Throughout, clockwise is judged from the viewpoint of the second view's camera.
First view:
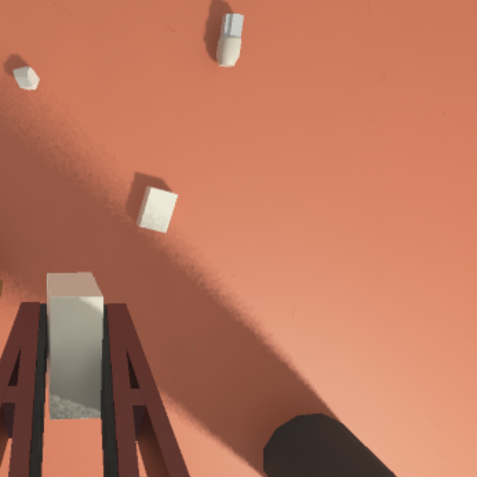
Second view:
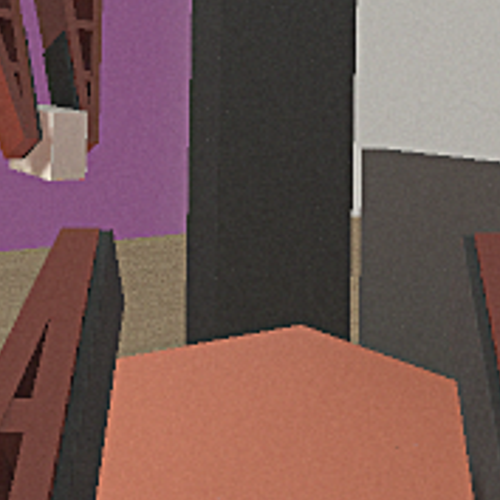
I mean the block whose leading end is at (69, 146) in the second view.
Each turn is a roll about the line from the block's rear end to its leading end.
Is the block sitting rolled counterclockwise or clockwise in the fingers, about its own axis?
Counterclockwise

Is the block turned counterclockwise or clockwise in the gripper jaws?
Counterclockwise
